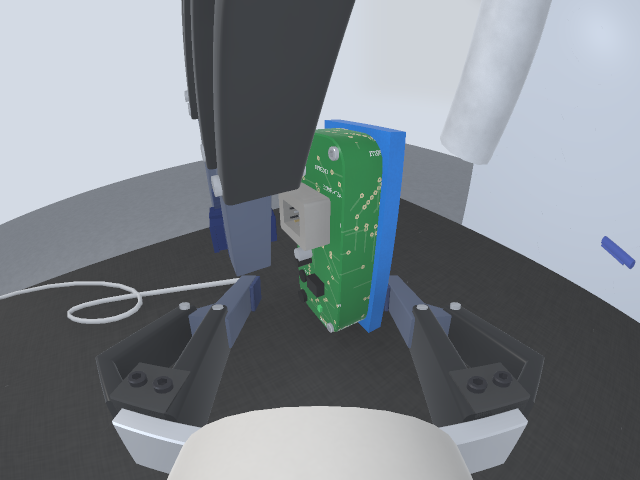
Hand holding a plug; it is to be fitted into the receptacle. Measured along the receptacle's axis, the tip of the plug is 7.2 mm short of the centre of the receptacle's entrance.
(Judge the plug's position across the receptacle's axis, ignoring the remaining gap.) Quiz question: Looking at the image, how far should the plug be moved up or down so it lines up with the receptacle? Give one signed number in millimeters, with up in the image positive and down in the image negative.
-1.0 mm

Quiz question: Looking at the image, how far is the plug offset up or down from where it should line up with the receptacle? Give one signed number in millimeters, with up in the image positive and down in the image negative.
+1.0 mm

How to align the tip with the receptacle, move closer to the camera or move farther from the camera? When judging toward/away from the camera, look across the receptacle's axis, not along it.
closer

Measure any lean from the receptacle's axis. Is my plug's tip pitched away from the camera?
No.

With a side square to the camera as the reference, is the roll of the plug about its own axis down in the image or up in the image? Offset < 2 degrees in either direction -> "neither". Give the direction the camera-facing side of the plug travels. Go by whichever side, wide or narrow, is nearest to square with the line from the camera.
down

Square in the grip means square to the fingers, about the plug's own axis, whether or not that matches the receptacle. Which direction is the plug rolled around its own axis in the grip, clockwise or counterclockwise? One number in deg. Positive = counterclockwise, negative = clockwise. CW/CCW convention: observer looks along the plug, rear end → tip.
16

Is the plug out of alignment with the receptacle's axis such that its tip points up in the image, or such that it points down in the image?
down
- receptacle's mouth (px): (291, 217)
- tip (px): (272, 219)
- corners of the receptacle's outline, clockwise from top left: (282, 199), (299, 211), (300, 237), (284, 222)
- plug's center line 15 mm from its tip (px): (236, 225)
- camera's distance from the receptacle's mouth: 11.7 cm
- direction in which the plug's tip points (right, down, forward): [0.94, -0.16, 0.29]
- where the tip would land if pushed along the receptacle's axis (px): (288, 215)
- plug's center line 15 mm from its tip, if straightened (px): (237, 228)
